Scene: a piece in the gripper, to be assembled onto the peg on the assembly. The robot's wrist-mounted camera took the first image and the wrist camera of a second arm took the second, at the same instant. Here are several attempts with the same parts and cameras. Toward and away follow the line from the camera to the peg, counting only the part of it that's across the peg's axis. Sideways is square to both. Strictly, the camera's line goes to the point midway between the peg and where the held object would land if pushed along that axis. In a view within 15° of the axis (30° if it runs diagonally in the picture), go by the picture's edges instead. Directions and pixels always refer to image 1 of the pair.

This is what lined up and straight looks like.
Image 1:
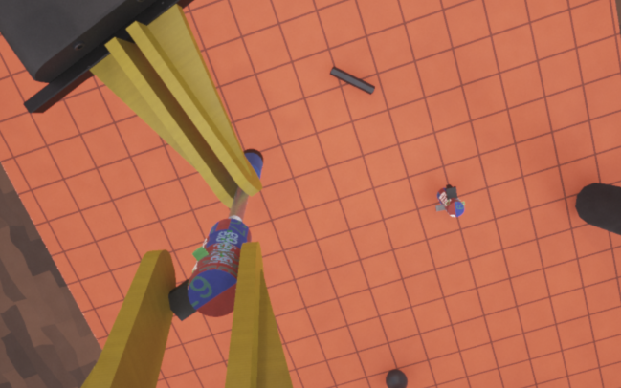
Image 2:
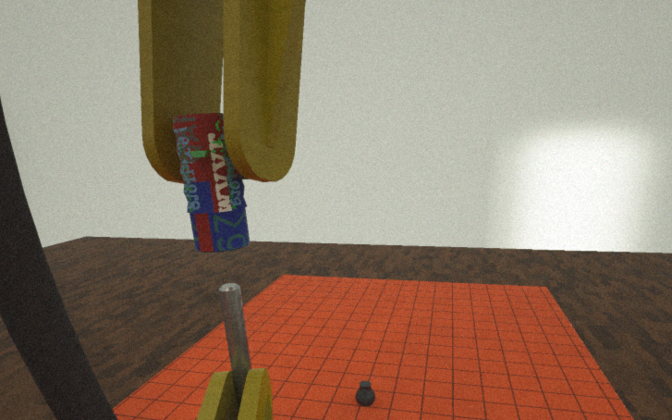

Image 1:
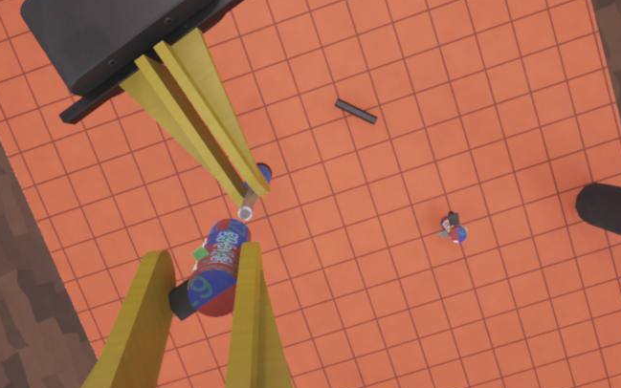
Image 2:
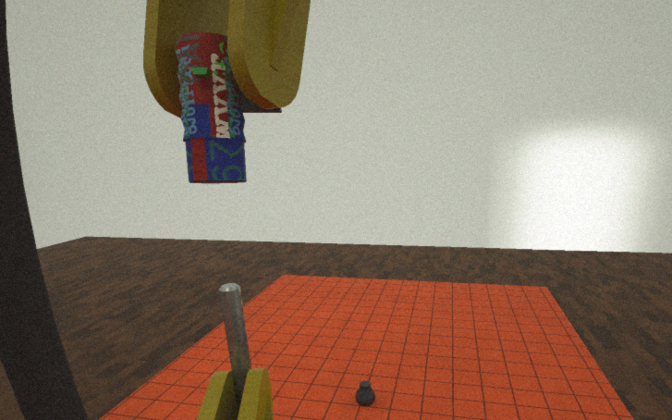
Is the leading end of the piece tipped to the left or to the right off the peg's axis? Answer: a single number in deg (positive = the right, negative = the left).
-3.5
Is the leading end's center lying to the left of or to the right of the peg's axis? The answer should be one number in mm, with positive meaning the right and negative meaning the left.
-2
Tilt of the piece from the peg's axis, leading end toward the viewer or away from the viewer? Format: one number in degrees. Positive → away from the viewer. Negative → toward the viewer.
-5.7
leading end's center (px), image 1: (230, 237)
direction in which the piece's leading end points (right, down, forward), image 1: [-0.04, -0.24, 0.97]
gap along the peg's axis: 30 mm

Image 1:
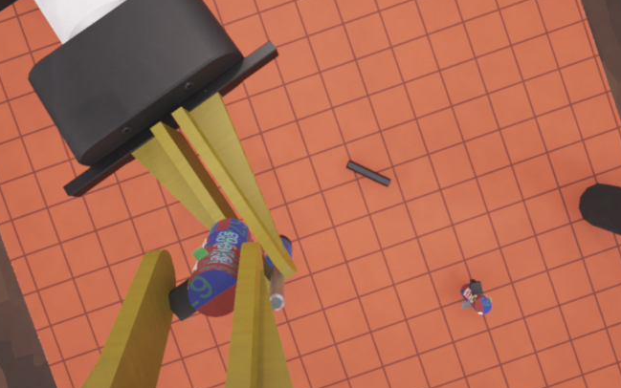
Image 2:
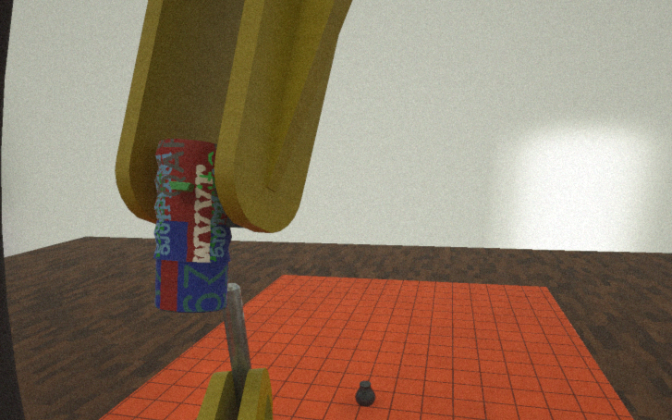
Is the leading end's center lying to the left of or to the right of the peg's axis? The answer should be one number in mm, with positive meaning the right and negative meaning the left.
-22
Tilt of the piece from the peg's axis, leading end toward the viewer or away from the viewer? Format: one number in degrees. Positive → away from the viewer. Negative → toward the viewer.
-13.2
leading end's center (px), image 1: (230, 237)
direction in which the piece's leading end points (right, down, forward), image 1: [-0.04, -0.24, 0.97]
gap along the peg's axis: 5 mm

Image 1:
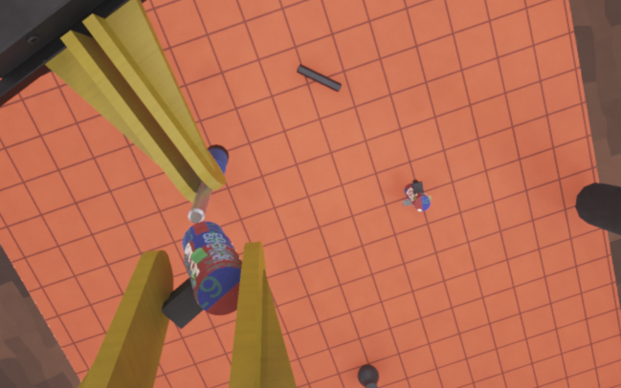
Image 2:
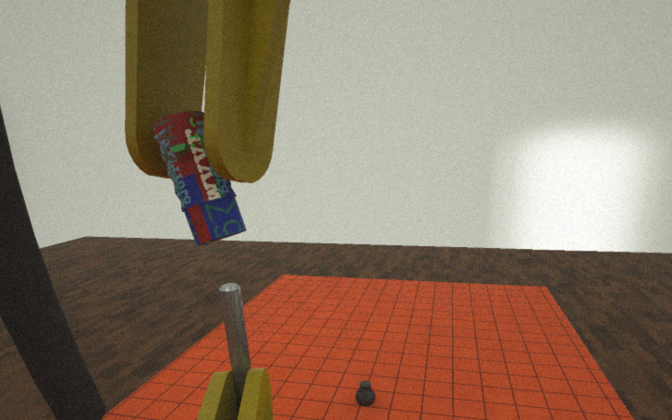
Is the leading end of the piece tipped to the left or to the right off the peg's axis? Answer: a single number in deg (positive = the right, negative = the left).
-14.8
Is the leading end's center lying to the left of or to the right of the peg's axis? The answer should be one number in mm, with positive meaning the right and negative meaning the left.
5
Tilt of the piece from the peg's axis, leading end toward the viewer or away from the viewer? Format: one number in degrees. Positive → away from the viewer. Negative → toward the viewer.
5.9
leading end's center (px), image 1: (203, 240)
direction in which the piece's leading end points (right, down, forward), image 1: [-0.37, -0.21, 0.90]
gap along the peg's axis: 13 mm

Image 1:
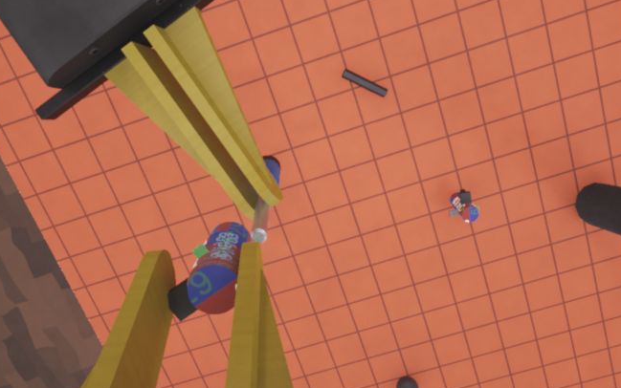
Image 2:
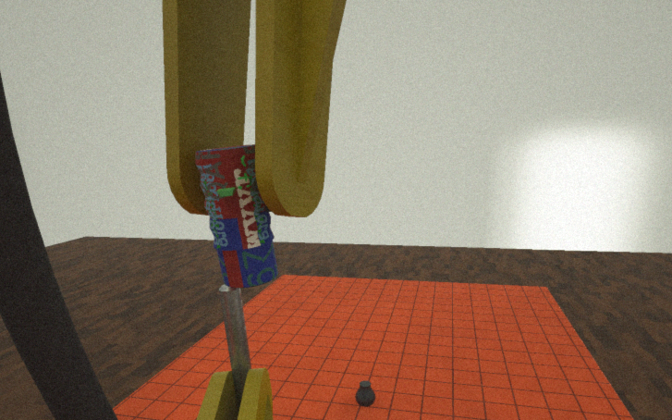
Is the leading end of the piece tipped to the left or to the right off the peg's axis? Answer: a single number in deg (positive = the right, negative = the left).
1.1
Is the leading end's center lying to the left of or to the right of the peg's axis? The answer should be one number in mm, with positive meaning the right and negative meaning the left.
-9
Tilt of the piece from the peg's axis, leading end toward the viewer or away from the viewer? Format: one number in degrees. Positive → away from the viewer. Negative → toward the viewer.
4.2
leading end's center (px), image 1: (230, 241)
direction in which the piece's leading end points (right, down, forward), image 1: [-0.04, -0.17, 0.99]
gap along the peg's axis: 3 mm

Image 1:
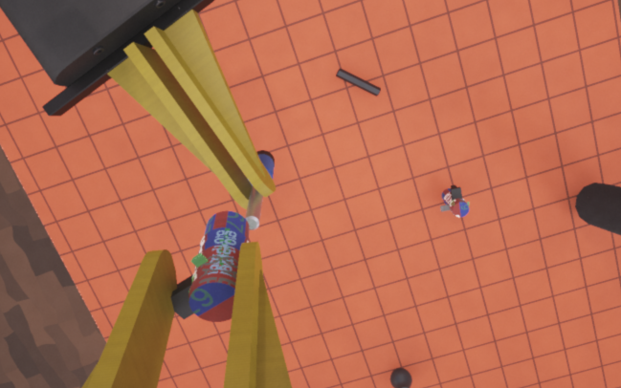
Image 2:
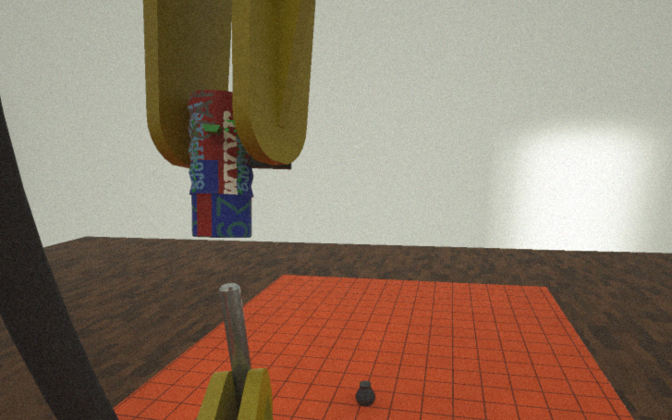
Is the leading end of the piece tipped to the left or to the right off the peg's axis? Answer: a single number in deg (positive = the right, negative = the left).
-3.9
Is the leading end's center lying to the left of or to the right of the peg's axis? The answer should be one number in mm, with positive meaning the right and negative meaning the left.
-8
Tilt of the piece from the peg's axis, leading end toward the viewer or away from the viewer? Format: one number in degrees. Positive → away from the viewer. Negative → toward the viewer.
-10.8
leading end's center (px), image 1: (228, 228)
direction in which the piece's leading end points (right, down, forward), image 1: [-0.06, -0.43, 0.90]
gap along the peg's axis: 16 mm
